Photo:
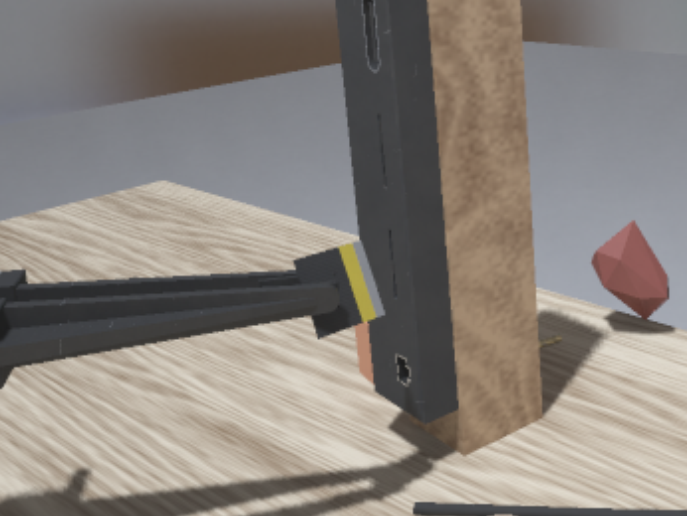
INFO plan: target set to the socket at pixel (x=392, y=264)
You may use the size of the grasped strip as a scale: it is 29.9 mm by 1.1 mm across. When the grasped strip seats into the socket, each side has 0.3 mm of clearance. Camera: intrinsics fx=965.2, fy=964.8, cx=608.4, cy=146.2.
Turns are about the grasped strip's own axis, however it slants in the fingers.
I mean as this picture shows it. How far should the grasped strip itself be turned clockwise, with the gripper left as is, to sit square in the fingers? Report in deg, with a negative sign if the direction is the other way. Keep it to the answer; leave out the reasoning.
+25
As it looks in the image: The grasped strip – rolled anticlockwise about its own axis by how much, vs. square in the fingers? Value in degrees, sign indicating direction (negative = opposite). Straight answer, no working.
+25
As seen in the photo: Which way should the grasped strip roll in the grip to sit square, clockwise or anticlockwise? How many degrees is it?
25° clockwise
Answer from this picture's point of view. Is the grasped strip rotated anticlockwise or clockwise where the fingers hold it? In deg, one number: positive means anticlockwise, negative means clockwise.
+25
